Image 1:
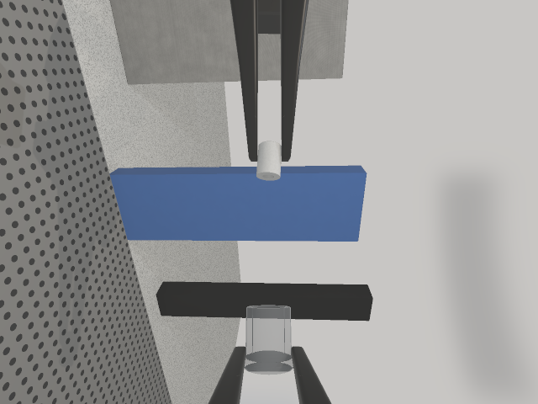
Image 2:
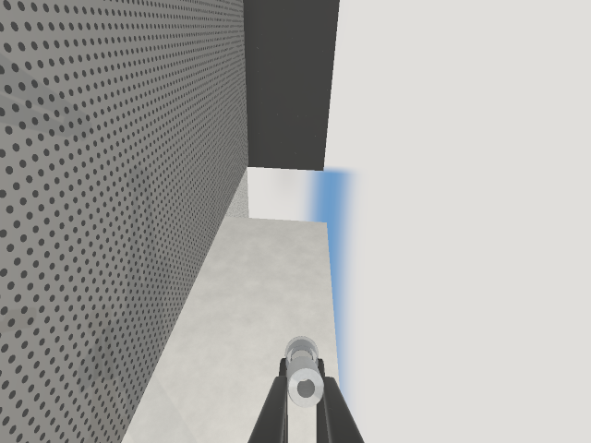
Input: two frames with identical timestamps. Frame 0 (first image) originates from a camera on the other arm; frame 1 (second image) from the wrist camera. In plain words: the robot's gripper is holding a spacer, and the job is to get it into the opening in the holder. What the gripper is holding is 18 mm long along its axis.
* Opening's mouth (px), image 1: x=268, y=306
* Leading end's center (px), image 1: x=268, y=176
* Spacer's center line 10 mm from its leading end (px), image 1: x=269, y=159
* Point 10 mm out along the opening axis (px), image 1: x=268, y=283
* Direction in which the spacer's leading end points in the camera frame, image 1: [-0.06, 0.96, -0.27]
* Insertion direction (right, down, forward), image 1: [0.00, 0.96, -0.27]
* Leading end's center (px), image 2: x=302, y=373
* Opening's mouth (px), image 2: x=301, y=362
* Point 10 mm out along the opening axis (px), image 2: x=301, y=367
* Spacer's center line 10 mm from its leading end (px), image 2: x=304, y=380
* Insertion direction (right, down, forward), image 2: [0.03, 0.17, 0.98]
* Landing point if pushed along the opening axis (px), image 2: x=302, y=341
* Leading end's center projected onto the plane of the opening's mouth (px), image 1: x=268, y=304
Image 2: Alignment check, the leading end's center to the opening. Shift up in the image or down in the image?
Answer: Down
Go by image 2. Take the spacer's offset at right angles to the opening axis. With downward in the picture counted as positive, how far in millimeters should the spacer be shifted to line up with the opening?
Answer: +12.2 mm
